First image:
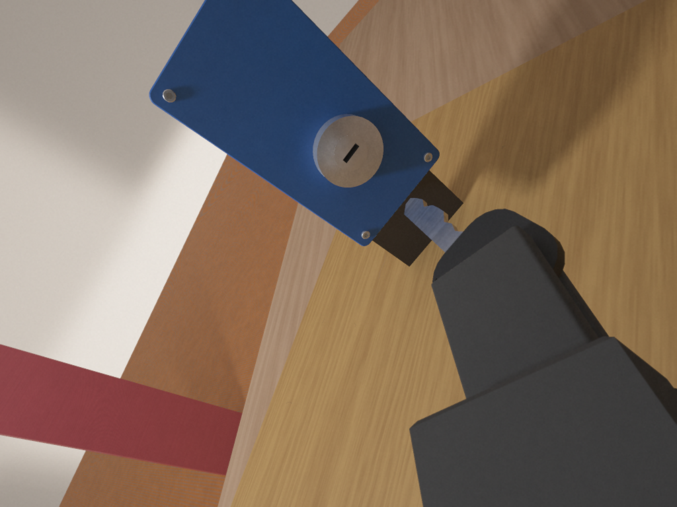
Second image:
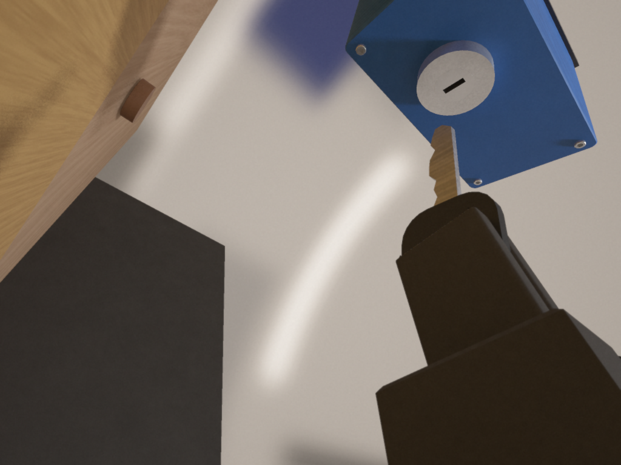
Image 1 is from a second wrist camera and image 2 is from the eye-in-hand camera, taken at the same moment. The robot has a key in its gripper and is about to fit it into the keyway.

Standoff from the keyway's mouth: 37 mm
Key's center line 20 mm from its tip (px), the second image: (443, 177)
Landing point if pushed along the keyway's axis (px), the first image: (368, 174)
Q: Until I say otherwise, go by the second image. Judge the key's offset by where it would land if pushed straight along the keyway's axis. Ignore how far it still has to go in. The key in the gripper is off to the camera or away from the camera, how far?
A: To the camera, 11 mm.
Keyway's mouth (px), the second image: (454, 85)
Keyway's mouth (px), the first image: (351, 153)
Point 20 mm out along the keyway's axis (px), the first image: (369, 164)
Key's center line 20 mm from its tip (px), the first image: (440, 227)
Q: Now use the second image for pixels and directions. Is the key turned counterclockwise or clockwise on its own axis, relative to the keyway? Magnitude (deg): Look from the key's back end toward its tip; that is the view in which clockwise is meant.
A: Counterclockwise, 3.0°
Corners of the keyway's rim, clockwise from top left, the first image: (355, 143), (359, 146), (346, 163), (342, 160)
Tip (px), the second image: (440, 128)
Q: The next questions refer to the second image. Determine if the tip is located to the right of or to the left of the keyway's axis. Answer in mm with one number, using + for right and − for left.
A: -4
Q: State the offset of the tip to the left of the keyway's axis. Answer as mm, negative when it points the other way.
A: +4
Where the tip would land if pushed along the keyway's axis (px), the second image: (442, 60)
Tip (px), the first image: (410, 202)
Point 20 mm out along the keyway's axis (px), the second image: (453, 120)
